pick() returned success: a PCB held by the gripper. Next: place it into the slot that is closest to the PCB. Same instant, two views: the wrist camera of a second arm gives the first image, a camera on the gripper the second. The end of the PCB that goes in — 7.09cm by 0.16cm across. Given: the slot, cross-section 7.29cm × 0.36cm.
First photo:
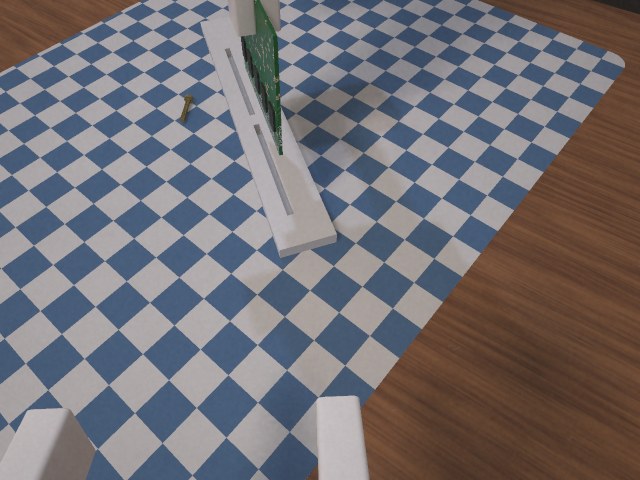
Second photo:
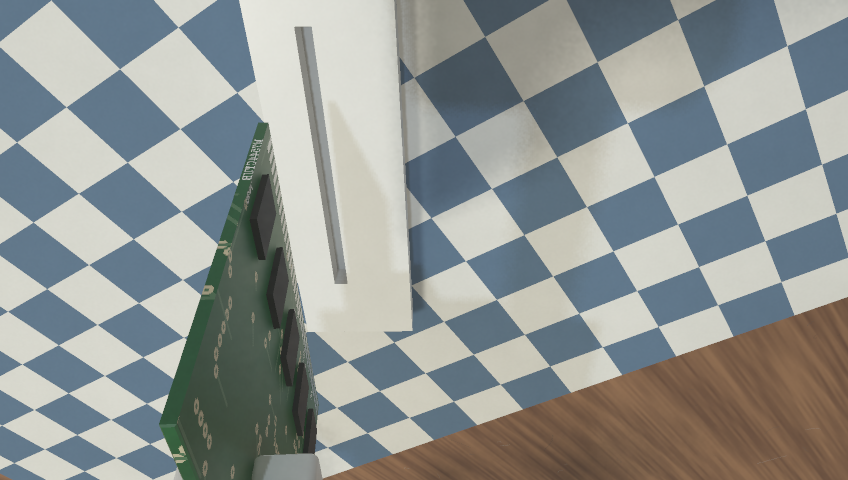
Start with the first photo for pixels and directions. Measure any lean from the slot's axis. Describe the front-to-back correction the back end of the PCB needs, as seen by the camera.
Leaning toward the camera
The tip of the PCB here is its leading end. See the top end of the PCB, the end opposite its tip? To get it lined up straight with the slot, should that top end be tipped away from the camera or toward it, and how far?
Toward the camera, 2.3 degrees.
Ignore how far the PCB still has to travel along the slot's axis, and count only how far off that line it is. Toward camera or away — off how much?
1.7 mm away from the camera.
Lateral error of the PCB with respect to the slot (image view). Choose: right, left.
Left
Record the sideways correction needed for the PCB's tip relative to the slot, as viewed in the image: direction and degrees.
Right, 2.5°
